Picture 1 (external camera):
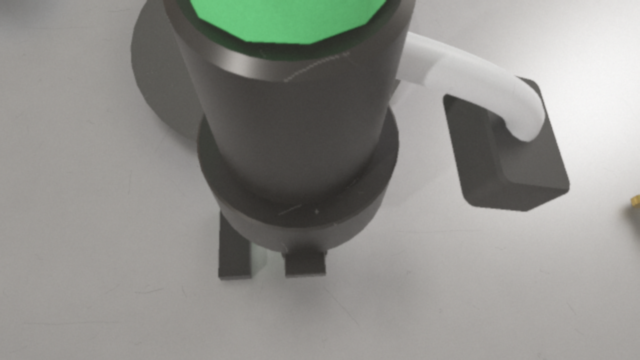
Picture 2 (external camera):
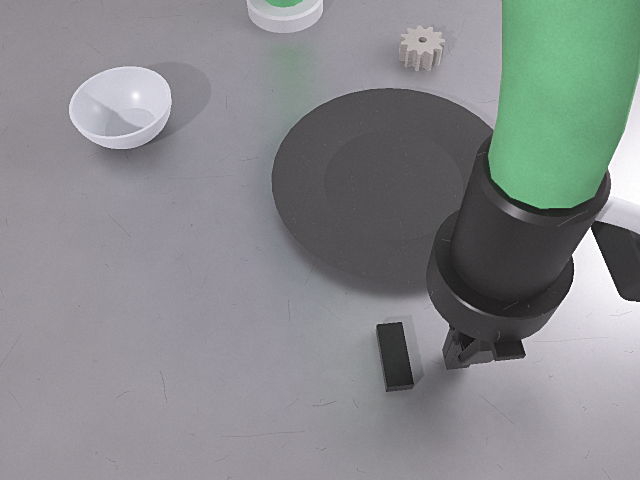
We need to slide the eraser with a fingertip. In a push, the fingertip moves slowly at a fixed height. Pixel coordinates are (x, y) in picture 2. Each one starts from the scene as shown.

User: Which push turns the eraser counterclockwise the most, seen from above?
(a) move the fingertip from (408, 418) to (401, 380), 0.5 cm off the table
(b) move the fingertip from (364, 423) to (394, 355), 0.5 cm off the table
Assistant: (b)

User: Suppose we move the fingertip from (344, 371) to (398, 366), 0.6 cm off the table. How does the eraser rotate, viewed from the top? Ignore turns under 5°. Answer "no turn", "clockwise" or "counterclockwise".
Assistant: counterclockwise

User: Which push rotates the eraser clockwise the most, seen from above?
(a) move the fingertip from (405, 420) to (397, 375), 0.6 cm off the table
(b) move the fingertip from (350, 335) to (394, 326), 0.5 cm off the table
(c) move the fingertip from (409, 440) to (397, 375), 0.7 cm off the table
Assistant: (b)
